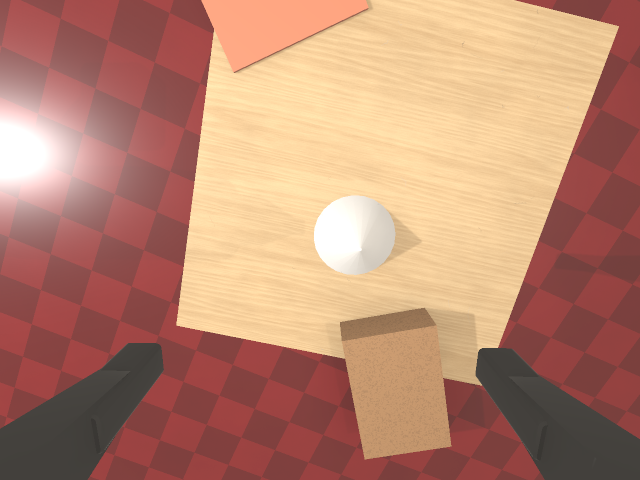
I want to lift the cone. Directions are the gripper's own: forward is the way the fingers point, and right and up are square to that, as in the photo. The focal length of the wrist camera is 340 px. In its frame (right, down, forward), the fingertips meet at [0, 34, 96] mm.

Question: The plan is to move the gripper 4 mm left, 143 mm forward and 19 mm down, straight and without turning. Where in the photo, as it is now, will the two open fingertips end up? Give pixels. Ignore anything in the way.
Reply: [253, 265] and [378, 267]

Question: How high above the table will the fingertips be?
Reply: 17 mm

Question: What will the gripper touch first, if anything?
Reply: Nothing
